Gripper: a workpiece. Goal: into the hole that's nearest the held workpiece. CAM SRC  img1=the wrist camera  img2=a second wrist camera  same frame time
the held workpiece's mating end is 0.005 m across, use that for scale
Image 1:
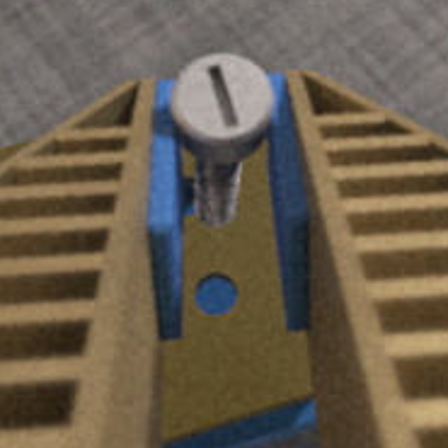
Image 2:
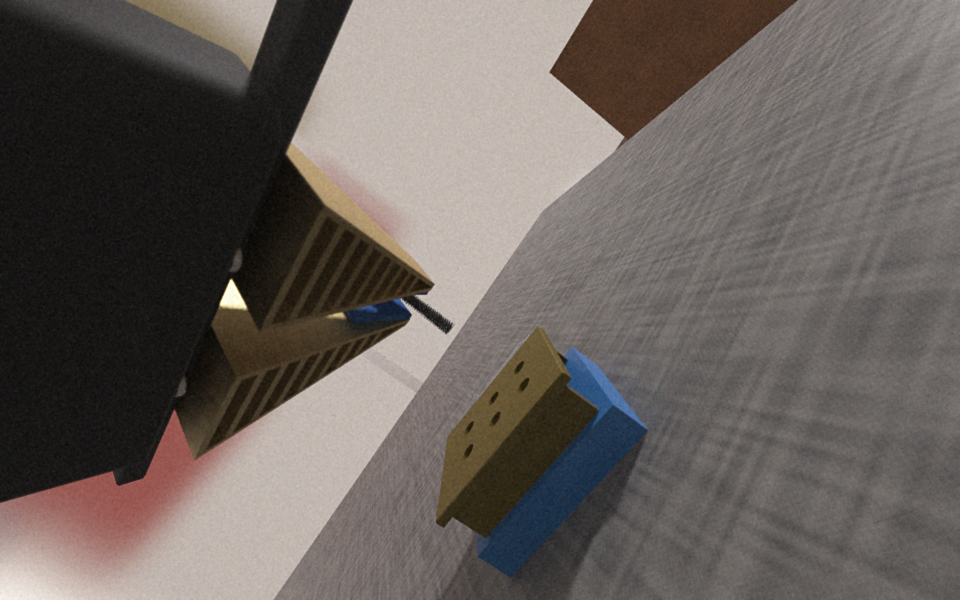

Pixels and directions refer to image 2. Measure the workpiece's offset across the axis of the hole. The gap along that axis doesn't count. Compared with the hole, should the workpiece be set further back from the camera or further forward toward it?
Further forward
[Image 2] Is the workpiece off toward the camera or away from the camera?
away from the camera
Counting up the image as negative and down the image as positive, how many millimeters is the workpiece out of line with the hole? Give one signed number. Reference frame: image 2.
-1 mm
